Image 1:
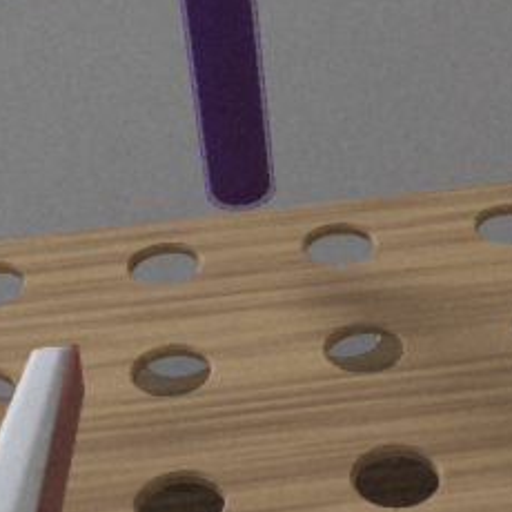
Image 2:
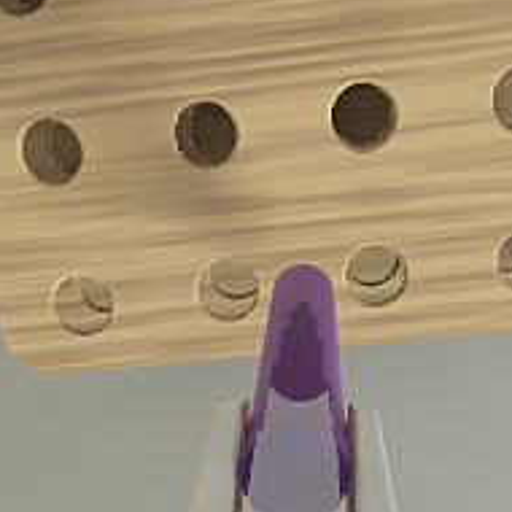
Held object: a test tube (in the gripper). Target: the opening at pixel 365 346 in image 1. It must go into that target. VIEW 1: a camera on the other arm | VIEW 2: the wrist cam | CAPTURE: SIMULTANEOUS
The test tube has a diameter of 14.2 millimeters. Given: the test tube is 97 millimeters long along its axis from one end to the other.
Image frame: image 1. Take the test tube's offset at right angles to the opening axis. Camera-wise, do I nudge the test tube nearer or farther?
nearer
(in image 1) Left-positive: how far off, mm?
22 mm
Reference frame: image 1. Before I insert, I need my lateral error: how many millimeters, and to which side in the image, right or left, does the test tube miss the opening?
22 mm, left
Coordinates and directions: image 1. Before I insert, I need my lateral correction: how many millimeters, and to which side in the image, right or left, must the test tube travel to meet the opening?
22 mm, right
